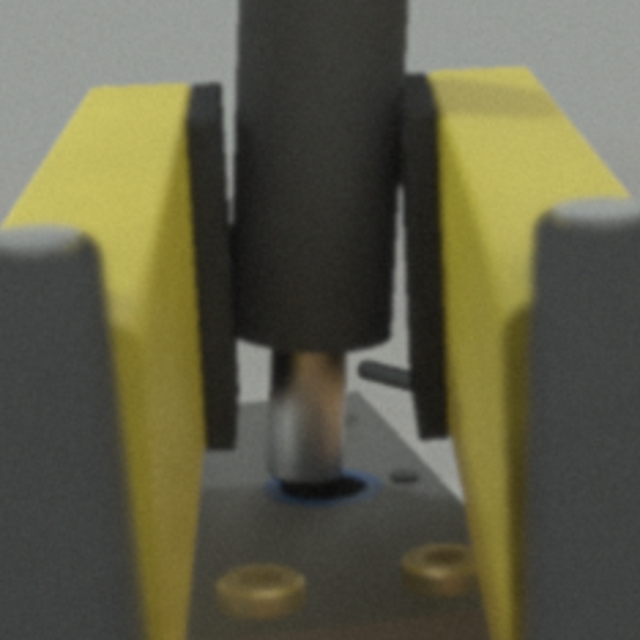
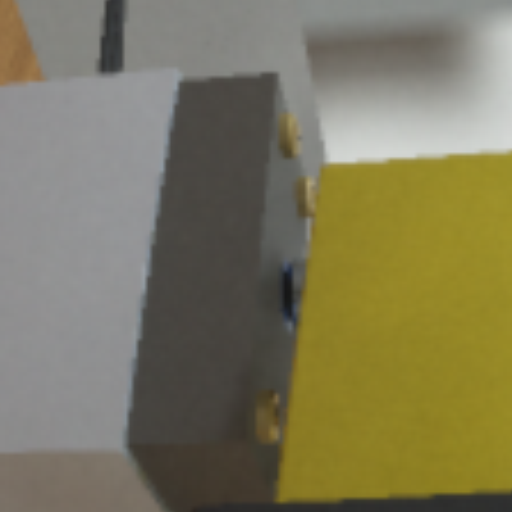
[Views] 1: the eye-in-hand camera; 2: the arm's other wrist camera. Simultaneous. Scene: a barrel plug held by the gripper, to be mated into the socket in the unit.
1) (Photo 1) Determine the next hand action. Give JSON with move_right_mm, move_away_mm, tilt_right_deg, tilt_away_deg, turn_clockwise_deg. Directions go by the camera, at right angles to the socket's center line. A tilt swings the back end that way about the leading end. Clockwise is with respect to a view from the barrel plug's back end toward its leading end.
{"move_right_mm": 1.4, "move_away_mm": -0.9, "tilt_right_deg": -4, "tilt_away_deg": 0, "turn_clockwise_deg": 0}

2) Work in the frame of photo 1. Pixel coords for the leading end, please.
(303, 480)

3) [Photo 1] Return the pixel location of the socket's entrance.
(323, 487)

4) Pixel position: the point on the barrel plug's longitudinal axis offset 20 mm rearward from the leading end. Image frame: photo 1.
(315, 205)

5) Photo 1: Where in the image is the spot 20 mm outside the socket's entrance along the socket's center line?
(314, 211)

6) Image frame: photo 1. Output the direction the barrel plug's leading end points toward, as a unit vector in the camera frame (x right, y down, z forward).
[-0.04, 0.96, 0.28]

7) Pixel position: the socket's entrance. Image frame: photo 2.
(287, 296)

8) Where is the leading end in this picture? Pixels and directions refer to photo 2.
(288, 282)

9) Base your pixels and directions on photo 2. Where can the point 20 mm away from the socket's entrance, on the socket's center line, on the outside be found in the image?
(458, 287)

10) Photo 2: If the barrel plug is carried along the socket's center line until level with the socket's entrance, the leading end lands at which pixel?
(286, 282)

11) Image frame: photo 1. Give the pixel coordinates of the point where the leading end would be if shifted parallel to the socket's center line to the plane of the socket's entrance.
(304, 483)
